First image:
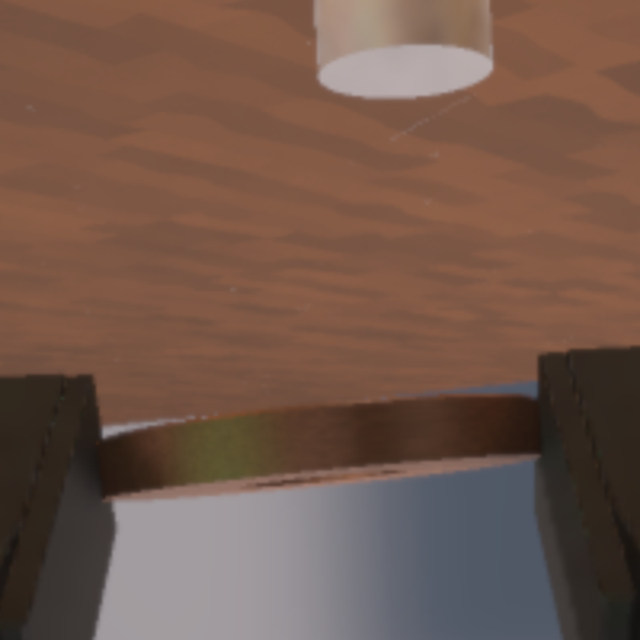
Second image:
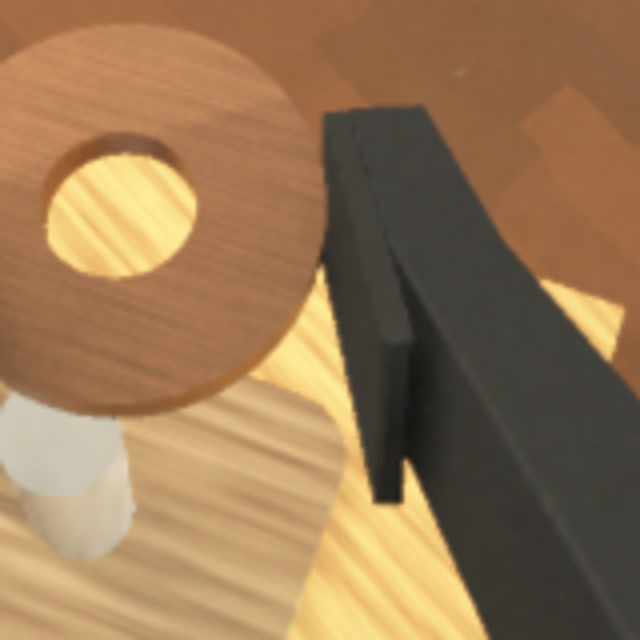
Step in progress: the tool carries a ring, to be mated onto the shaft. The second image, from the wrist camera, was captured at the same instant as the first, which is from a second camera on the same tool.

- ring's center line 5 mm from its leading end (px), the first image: [322, 478]
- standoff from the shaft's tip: 0.0267 m
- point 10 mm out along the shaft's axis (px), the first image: [410, 196]
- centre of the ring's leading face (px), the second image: [122, 224]
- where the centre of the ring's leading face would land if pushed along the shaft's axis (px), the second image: [132, 315]
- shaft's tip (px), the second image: [58, 433]
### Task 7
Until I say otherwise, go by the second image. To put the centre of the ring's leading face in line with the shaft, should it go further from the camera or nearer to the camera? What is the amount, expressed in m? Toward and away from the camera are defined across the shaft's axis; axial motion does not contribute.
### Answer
0.0117 m nearer
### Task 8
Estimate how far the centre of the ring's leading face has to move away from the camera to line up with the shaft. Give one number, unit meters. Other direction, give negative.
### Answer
-0.0117
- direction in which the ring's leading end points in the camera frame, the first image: [-0.10, -0.99, 0.05]
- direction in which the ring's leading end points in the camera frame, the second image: [0.10, 0.40, 0.91]
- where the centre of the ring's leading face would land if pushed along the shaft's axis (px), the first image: [304, 123]
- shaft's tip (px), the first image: [405, 73]
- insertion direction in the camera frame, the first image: [-0.04, -1.00, 0.05]
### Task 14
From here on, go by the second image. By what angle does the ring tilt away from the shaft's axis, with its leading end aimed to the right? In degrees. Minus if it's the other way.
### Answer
3.2
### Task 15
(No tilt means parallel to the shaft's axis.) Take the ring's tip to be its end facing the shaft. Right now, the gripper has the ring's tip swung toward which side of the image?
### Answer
Right
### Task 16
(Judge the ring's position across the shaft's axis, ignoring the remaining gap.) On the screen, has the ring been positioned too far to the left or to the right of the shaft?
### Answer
It has been positioned too far to the right.
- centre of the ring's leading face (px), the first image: [316, 421]
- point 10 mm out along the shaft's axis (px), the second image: [50, 408]
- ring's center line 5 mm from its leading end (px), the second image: [117, 203]
